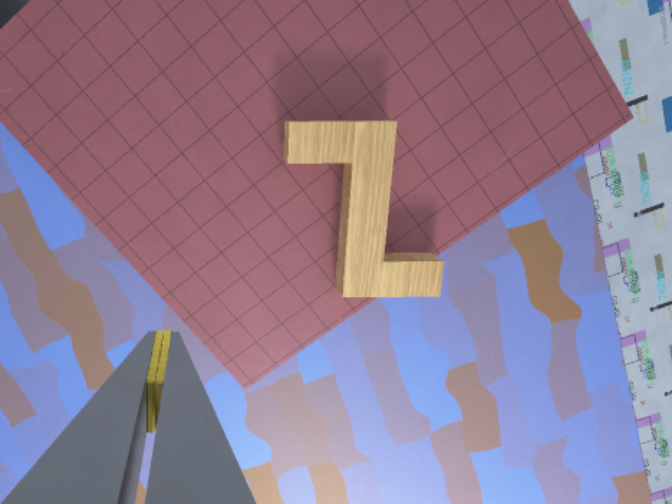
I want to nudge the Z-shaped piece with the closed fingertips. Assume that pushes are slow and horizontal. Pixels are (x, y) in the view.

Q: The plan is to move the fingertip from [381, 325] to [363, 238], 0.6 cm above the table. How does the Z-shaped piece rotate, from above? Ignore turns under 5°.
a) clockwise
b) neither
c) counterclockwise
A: b
